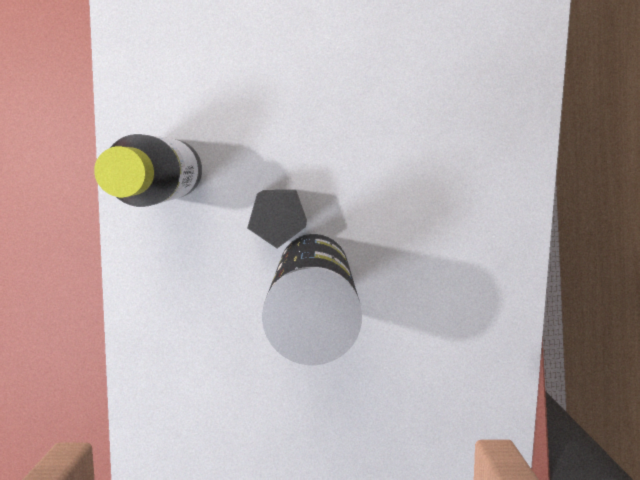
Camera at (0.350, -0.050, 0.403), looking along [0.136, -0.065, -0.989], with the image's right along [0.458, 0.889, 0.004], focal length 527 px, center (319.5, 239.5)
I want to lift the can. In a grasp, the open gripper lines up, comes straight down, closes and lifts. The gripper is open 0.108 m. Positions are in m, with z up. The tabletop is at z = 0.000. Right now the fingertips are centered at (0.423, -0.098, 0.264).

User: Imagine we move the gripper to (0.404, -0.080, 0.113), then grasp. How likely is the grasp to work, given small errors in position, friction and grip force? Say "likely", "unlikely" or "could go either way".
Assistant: could go either way

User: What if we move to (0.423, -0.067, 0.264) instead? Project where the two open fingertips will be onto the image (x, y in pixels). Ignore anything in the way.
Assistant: (188, 423) and (572, 420)
